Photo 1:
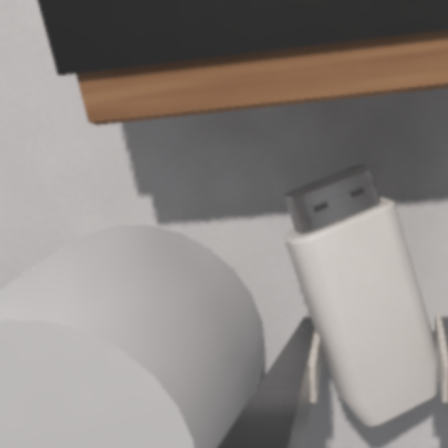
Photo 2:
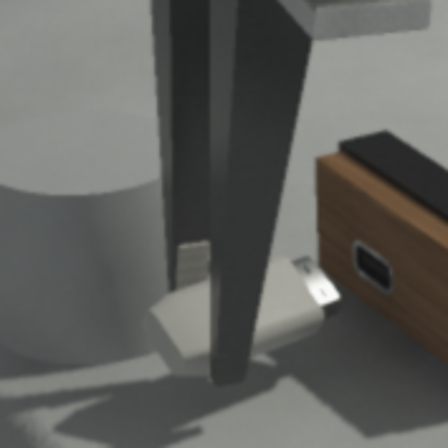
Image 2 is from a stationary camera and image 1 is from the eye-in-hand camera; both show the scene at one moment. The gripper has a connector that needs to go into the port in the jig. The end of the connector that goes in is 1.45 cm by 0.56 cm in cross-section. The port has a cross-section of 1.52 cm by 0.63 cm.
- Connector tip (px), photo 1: [326, 180]
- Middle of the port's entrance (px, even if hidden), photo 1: [292, 86]
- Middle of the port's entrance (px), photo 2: [373, 267]
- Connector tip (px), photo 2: [321, 284]
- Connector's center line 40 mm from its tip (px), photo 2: [167, 341]
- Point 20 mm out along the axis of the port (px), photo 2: [292, 289]
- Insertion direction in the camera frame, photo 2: [0.81, -0.26, 0.53]
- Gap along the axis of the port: 14.7 mm
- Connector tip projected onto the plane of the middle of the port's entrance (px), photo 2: [380, 268]
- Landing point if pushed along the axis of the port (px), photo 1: [312, 85]
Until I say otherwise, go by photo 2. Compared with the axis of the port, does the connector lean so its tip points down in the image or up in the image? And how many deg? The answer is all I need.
Up, 4°
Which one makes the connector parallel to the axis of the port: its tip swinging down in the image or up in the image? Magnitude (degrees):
Down, 4°
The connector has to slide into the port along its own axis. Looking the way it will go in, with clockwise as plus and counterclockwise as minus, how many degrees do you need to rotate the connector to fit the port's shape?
-33°
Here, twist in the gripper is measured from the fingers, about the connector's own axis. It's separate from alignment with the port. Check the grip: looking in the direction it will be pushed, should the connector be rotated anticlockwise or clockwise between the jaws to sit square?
It should be rotated anticlockwise between the jaws.
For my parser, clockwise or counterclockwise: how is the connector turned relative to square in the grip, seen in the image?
clockwise
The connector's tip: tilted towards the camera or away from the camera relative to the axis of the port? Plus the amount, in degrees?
Away, 8°
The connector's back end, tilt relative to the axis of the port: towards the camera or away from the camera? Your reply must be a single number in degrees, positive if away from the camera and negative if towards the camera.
-8
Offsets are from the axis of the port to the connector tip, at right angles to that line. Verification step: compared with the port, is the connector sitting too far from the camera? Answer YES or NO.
NO
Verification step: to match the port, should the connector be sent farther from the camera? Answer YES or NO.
YES
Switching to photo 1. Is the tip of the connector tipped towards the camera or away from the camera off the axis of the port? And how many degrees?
Away, 3°
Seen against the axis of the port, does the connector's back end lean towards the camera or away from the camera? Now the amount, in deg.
Towards, 3°
